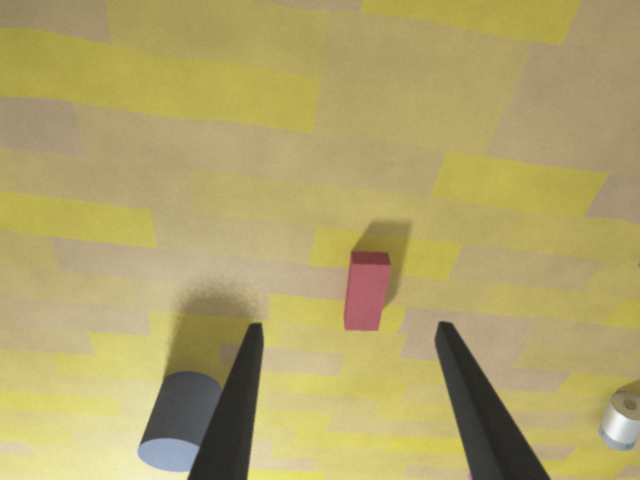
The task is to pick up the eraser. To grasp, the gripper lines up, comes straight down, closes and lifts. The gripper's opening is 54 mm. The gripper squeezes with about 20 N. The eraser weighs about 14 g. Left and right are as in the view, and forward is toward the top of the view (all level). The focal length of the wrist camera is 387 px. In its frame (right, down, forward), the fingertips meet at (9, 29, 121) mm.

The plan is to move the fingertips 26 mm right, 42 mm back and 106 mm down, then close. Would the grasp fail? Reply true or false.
true

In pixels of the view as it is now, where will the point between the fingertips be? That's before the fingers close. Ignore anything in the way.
(377, 241)

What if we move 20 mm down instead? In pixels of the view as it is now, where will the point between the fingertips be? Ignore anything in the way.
(345, 287)

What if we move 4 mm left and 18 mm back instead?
(335, 368)

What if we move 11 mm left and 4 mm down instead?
(314, 321)

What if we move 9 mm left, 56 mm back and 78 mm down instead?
(320, 291)

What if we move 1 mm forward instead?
(350, 328)

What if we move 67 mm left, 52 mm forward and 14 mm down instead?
(98, 157)

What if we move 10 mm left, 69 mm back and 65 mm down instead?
(317, 325)

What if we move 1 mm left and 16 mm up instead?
(349, 375)
